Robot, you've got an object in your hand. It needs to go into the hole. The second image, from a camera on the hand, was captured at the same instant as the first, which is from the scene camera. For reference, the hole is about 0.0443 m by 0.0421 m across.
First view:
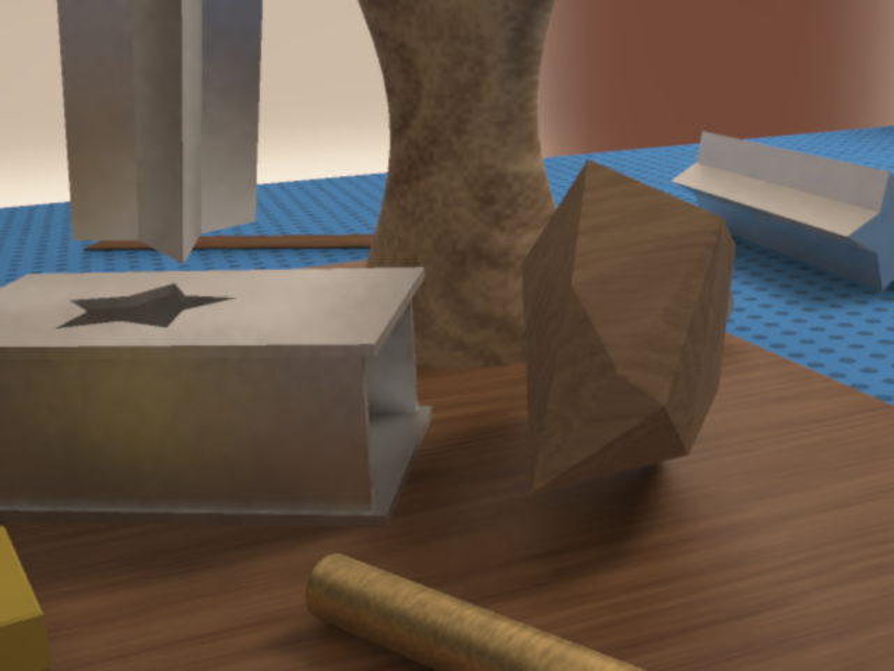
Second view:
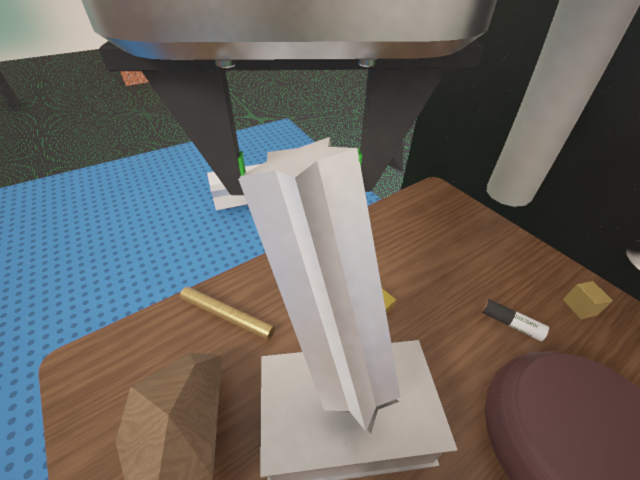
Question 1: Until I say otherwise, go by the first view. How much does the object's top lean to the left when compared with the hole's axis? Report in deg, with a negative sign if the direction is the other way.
-5
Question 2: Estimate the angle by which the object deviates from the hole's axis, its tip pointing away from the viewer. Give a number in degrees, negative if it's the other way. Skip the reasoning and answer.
+20
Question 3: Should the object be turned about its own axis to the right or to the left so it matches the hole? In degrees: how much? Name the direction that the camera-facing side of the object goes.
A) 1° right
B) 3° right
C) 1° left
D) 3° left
B
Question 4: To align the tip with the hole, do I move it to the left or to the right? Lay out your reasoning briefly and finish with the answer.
Tip at x=160, y=216, hole at x=141, y=306
Gap along the axis ≈ 21.0 mm
Pushed straight in, it lands at x=170, y=299
Its miss has a component of 29.7 px to the right
Scale that way ≈ 4.17 px/mm
Offset = 29.7 / 4.17 = 7.1 mm
Answer: Left
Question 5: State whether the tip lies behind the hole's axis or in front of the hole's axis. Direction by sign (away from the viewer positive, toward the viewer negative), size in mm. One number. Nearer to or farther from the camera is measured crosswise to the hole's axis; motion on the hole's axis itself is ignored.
+3.9
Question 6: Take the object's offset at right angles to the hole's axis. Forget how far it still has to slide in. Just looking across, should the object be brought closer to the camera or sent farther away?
closer
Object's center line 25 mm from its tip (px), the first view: x=158, y=121
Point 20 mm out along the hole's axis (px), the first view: x=130, y=226
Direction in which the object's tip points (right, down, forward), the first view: [-0.12, 0.82, 0.56]
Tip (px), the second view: x=360, y=392
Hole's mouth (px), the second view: x=362, y=394
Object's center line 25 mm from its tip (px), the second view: x=352, y=364
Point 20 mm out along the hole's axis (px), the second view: x=366, y=381
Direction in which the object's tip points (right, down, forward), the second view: [0.23, 0.84, 0.49]
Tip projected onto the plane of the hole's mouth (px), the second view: x=357, y=405
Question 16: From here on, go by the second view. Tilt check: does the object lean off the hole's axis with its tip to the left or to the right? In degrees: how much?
18° right
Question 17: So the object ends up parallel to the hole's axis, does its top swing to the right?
Yes
